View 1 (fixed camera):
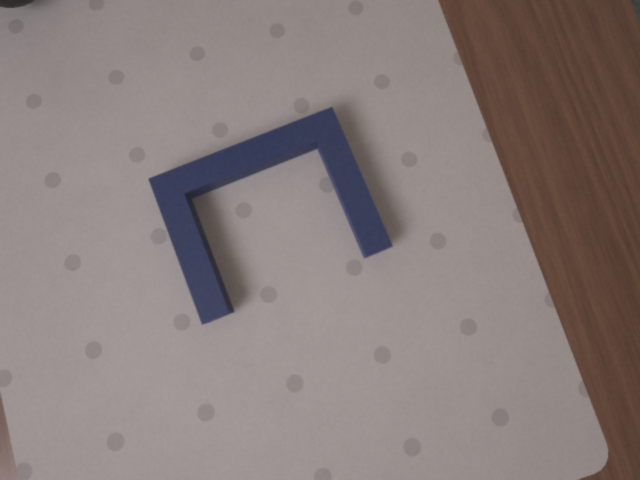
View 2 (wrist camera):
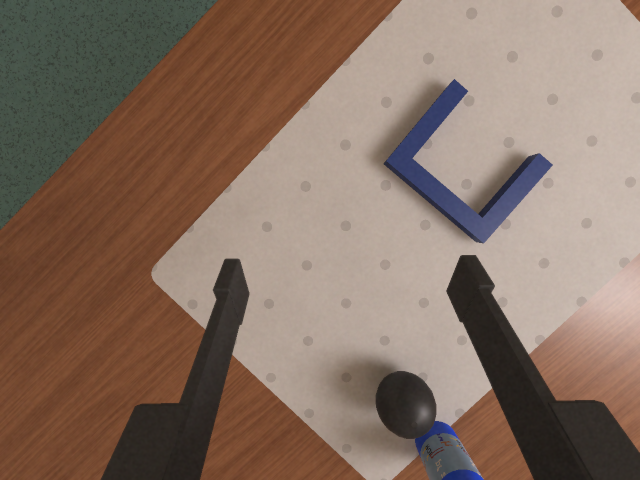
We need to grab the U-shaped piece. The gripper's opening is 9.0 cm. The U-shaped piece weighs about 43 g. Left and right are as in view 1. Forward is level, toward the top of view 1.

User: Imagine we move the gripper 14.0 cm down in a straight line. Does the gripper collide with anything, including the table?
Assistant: Yes
